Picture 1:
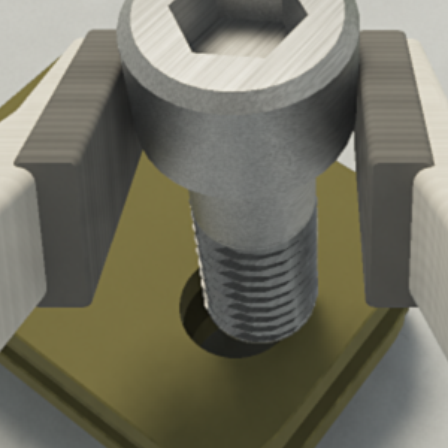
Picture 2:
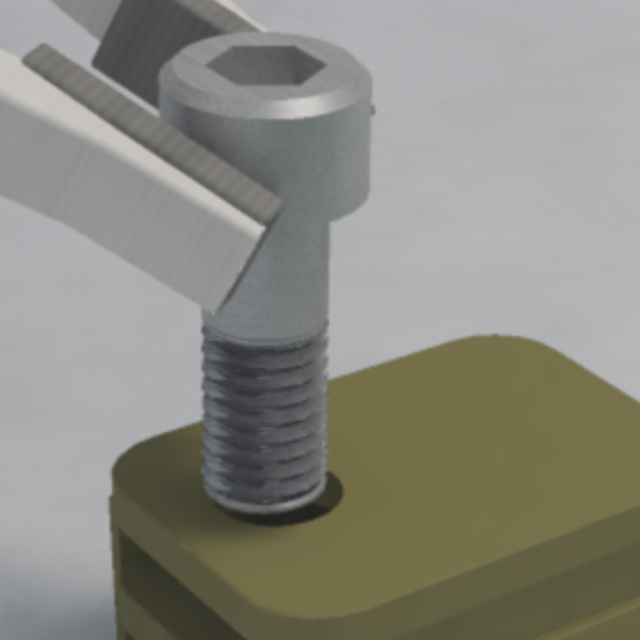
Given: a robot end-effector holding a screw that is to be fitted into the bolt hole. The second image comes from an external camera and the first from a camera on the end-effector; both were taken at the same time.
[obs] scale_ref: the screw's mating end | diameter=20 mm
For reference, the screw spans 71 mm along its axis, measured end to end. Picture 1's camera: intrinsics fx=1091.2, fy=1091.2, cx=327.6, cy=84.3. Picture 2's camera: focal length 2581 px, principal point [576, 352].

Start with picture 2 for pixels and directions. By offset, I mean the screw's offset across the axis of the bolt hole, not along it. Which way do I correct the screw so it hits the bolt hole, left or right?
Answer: right

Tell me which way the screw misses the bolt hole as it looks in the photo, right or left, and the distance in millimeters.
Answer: Left, 2 millimeters

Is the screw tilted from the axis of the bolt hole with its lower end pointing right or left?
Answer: left

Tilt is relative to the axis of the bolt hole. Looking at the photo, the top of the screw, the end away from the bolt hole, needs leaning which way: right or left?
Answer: left

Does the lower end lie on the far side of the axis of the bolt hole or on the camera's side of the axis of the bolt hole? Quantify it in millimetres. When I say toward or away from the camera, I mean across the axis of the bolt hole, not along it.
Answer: camera's side, 4 mm

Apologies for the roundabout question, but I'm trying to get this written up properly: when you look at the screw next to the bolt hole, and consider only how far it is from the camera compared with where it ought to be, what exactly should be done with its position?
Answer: Move it farther from the camera
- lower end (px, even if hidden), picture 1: [261, 295]
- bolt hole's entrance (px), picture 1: [238, 303]
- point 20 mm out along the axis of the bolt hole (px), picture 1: [231, 245]
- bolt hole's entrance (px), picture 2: [278, 492]
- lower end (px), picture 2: [264, 483]
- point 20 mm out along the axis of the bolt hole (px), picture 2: [275, 382]
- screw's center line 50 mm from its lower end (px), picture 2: [265, 195]
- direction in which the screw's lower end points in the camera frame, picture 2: [-0.06, 0.88, 0.46]
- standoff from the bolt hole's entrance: 4 mm
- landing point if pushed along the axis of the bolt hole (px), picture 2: [265, 505]
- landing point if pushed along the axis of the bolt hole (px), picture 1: [262, 306]
